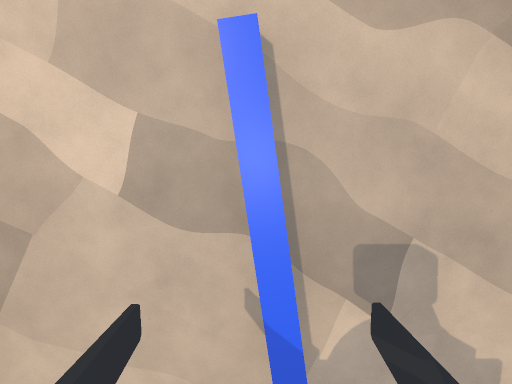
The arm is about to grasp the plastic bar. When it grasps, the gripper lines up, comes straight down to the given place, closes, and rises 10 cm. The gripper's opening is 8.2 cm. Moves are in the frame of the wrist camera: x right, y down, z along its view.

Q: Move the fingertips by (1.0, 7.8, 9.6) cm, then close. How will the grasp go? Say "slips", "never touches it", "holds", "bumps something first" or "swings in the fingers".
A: holds

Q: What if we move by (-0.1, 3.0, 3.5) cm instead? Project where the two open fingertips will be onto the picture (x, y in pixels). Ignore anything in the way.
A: (166, 353) and (341, 352)

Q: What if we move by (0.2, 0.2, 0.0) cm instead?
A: (146, 326) and (376, 325)

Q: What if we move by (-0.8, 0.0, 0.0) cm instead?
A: (118, 319) and (349, 318)

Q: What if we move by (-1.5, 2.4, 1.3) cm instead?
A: (115, 366) and (321, 365)

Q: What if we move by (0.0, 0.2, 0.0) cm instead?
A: (140, 326) and (370, 325)

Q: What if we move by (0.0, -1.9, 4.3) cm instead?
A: (172, 244) and (338, 244)

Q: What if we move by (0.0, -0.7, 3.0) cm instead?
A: (164, 278) and (346, 277)
